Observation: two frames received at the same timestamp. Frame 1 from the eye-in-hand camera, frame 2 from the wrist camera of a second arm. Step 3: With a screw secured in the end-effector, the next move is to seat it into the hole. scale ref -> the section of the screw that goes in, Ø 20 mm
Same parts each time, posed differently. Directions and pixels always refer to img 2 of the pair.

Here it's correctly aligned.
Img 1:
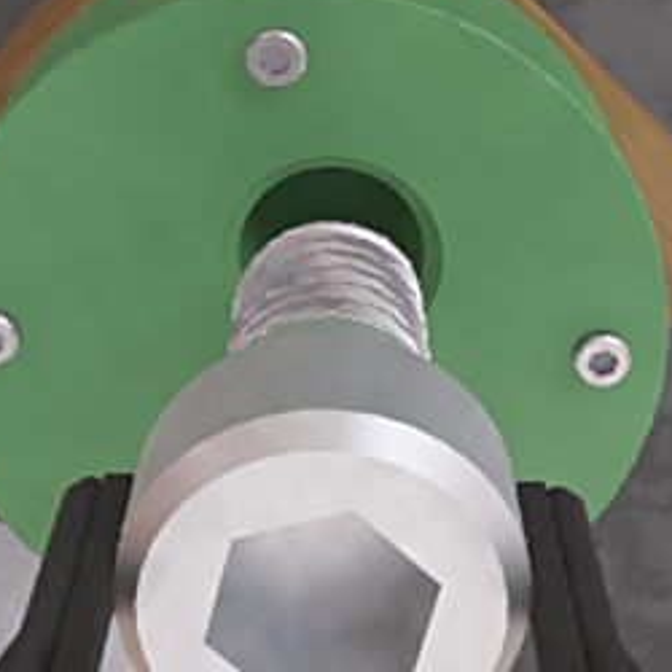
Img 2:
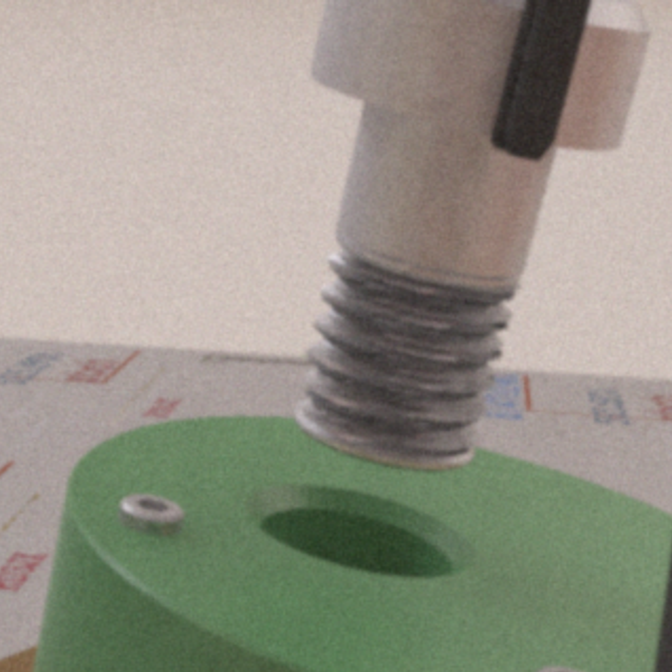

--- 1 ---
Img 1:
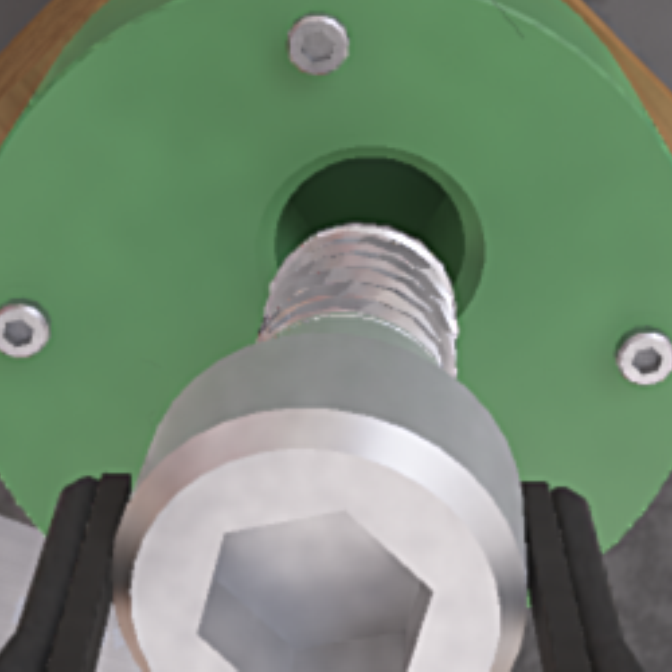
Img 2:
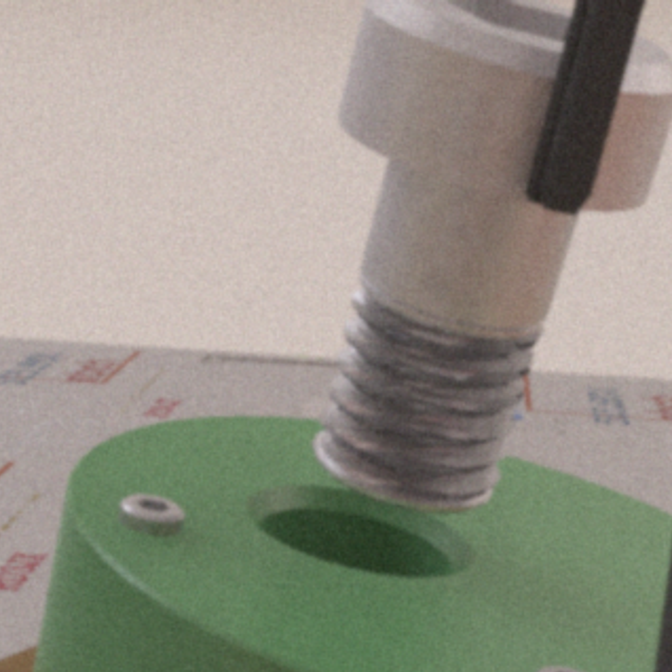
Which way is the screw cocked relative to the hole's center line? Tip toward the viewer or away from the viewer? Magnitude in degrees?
4.8° away

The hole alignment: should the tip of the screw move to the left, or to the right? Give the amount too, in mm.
2.8 mm left

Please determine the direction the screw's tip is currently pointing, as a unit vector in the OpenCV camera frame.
[-0.22, 0.86, 0.46]

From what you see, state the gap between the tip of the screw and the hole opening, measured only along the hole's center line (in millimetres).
6.9
